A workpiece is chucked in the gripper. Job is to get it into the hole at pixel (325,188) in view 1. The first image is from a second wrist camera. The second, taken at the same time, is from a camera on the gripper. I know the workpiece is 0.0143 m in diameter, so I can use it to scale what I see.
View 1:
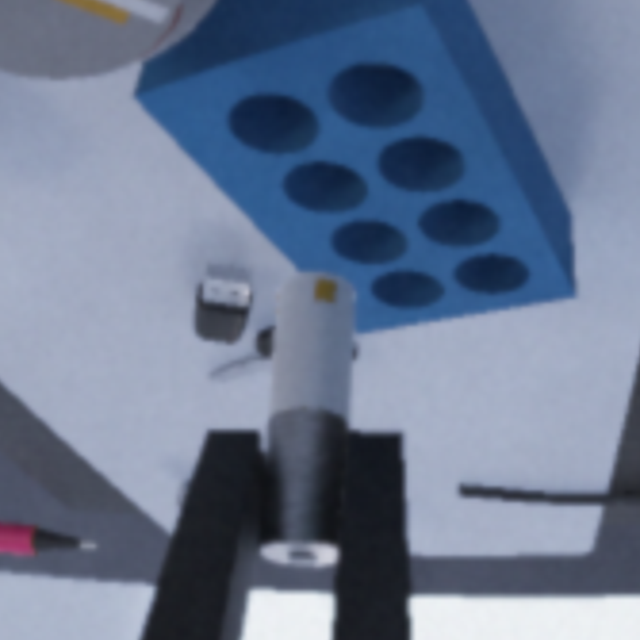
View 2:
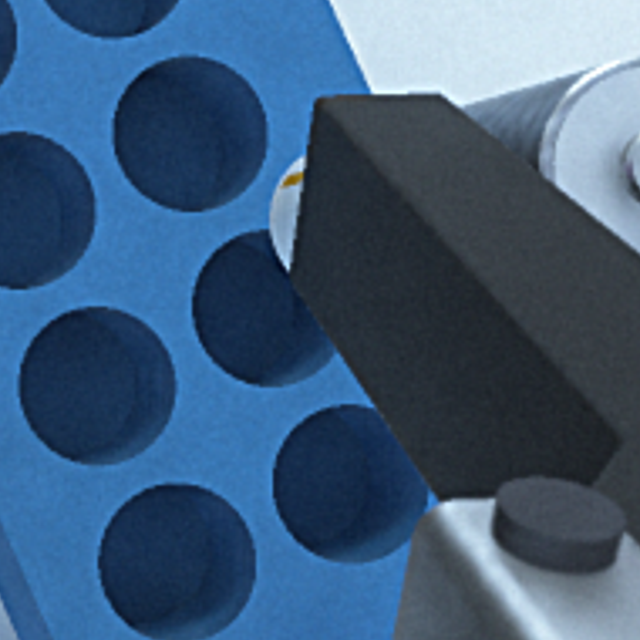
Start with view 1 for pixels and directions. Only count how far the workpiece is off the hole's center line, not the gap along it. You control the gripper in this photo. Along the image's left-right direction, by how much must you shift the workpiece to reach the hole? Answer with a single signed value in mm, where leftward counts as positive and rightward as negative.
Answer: +1 mm
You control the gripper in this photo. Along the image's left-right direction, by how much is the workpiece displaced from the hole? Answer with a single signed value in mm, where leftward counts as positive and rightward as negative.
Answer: -1 mm
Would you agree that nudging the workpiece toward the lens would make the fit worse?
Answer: No
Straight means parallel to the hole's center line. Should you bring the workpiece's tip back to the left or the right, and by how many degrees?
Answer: The right, 2°
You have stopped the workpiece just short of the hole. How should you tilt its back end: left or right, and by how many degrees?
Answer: Left, 2°
